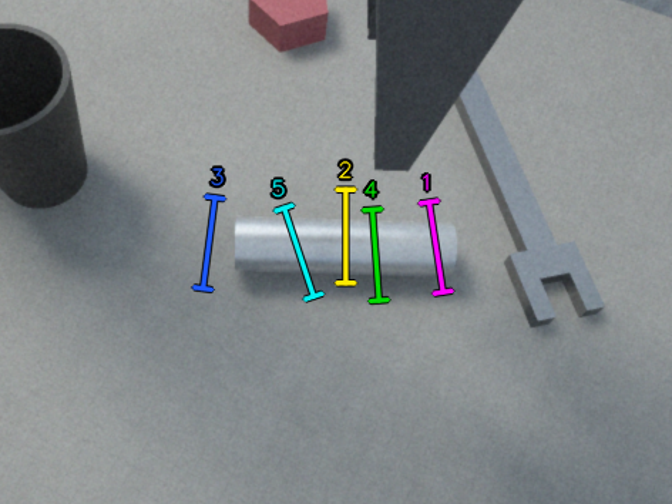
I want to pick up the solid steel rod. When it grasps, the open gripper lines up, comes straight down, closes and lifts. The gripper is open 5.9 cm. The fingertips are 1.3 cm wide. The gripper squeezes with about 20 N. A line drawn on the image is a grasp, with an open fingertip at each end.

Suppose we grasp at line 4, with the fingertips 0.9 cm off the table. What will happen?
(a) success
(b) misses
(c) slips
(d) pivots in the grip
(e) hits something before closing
a
